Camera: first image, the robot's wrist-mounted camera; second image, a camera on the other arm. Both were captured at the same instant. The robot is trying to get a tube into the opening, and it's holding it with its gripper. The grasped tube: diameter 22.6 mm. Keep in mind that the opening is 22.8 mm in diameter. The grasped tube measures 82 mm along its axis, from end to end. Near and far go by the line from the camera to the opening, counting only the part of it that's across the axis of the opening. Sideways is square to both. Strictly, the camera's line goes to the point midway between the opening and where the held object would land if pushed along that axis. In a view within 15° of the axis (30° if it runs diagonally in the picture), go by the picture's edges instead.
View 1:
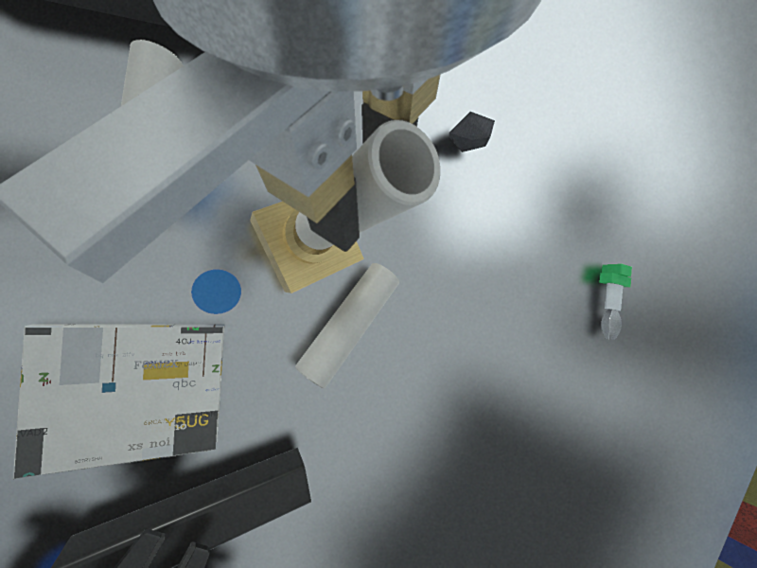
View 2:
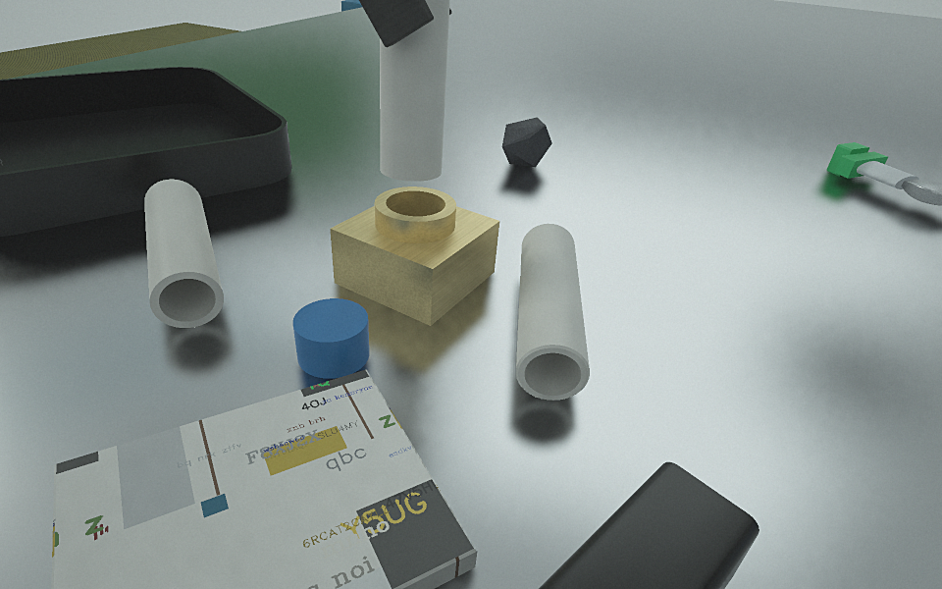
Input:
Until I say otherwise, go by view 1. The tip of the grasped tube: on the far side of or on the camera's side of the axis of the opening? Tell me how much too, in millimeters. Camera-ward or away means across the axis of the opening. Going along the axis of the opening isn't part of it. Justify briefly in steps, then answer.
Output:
View 1: tip at (318, 226), opening at (315, 233)
View 2: tip at (411, 171), opening at (415, 203)
Let g be the gap along the axis, d the offset away from view 1's camera, and s the offset downward in view 1
s ≈ -1.9 mm
In view 1 it looks 3.1 mm out along the axis: 0.28 g + 0.96 d + 0.02 s = 3.1
In view 2 it looks 11.7 mm out along the axis: 0.91 g + 0.38 d - 0.19 s = 11.7
Solving: g = 12.6 mm, d = -0.4 mm
So: camera's side, 0.4 mm

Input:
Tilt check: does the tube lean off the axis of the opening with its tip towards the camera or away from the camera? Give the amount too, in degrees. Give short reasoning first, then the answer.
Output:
If it were straight, the tube would be seen about 17° from end-on
It's seen about 21° from end-on
Its back end leans 21 - 17 = 4° away from the camera, so its tip points towards the camera
So: towards, 4°

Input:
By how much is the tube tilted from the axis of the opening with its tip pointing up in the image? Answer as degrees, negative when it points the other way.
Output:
-1
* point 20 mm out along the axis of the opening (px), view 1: (325, 227)
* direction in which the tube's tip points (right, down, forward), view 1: [-0.44, 0.05, 0.89]
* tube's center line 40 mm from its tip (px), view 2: (413, 55)
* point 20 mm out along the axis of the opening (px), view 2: (416, 152)
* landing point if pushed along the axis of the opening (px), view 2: (410, 202)
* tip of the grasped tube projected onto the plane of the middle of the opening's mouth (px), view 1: (312, 230)

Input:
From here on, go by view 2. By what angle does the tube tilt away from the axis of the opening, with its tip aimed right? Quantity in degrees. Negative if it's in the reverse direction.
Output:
-1

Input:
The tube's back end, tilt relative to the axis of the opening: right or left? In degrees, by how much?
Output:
right, 1°
